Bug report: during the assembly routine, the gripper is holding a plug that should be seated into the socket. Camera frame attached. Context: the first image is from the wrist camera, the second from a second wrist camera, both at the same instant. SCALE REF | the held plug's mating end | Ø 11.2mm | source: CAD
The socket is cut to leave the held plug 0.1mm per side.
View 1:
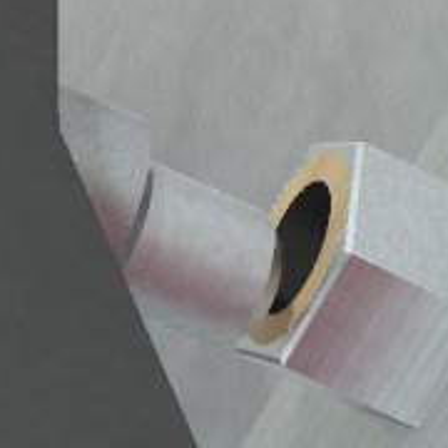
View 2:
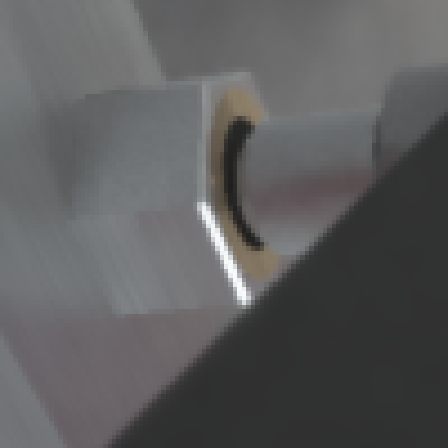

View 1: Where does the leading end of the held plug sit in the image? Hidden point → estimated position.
(257, 287)
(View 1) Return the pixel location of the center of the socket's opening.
(295, 246)
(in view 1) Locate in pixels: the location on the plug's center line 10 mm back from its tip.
(145, 238)
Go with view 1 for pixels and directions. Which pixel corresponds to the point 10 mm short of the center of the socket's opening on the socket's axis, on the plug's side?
(186, 194)
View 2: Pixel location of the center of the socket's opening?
(249, 183)
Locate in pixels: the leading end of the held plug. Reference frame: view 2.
(257, 188)
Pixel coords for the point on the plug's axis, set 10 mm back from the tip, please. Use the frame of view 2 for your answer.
(371, 176)
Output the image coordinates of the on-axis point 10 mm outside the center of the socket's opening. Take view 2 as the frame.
(359, 170)
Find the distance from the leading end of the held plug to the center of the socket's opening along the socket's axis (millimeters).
3 mm
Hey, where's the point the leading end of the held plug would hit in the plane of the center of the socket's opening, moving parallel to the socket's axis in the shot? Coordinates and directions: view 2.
(227, 192)
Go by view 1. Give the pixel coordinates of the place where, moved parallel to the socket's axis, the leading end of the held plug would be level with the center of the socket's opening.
(286, 301)
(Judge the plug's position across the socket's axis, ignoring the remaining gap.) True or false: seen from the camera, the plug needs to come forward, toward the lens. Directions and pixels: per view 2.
False
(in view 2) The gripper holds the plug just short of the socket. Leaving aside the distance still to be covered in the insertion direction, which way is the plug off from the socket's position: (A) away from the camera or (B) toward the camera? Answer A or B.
B
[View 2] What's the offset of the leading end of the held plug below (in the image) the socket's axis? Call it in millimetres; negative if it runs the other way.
0
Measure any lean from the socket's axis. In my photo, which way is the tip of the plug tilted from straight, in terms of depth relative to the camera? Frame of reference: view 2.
Away from the camera
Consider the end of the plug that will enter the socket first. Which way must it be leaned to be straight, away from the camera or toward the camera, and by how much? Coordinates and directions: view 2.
Toward the camera, 2°
